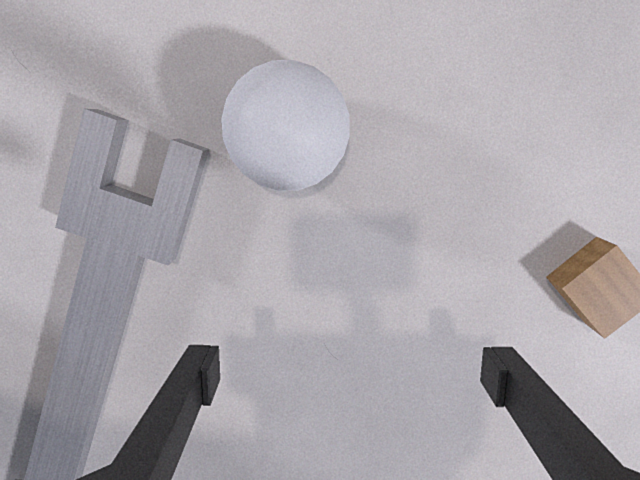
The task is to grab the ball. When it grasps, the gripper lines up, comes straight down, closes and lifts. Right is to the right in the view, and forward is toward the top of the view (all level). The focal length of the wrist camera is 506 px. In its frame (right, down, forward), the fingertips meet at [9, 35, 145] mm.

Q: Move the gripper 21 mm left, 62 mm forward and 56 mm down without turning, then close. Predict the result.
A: It slips out as the fingers close.
